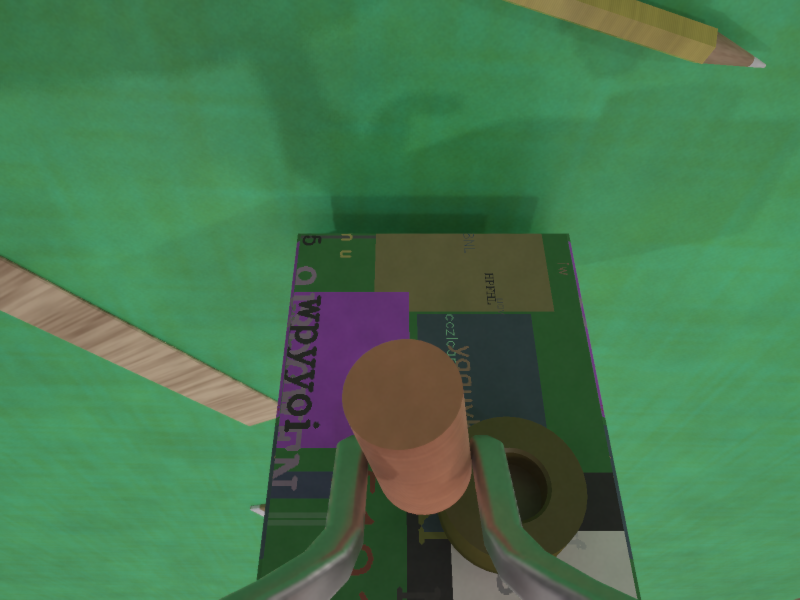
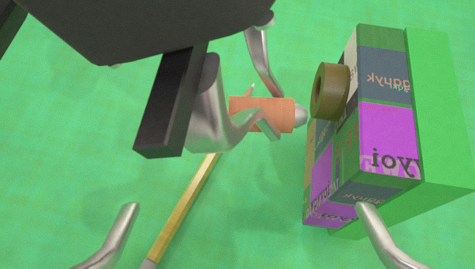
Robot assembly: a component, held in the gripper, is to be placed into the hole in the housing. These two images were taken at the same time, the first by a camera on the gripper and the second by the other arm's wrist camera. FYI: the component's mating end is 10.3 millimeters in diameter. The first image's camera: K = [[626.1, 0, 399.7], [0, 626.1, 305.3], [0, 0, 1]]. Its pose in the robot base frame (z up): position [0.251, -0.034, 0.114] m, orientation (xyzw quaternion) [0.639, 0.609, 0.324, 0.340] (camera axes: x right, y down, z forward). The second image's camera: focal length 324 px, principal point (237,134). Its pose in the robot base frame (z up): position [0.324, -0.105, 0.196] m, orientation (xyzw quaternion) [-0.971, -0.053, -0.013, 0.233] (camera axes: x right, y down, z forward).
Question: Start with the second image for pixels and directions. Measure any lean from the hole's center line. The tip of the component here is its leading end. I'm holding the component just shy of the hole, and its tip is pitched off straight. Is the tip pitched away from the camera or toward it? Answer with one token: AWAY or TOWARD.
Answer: AWAY
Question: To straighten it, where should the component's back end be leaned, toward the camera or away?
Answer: It should be leaned away from the camera.
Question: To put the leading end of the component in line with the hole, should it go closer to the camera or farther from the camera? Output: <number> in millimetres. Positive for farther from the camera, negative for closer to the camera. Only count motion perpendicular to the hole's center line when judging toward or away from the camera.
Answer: +8.7
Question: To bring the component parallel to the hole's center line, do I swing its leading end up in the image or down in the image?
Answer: Down
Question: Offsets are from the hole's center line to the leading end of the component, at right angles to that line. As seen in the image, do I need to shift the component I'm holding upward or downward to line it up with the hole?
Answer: upward
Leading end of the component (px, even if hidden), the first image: (427,479)
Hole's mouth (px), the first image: (513,484)
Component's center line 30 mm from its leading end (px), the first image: (404,400)
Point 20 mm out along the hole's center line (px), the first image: (534,439)
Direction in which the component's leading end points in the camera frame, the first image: [0.13, 0.55, 0.82]
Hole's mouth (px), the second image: (316,90)
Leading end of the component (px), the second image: (305,116)
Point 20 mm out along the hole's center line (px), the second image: (271,83)
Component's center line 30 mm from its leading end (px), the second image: (234,113)
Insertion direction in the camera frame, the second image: [0.99, 0.15, -0.02]
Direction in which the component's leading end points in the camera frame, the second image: [1.00, 0.03, 0.04]
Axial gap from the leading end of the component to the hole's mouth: 4.3 mm
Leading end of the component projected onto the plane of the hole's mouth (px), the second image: (316,117)
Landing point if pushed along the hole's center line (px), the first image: (427,487)
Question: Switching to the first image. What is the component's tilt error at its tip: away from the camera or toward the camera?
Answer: The tip is off by 3° away from the camera.
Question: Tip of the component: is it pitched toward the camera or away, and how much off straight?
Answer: Away, 3°
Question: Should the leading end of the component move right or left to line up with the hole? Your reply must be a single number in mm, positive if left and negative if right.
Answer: -13.5
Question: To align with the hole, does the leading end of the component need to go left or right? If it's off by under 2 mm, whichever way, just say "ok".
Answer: Right
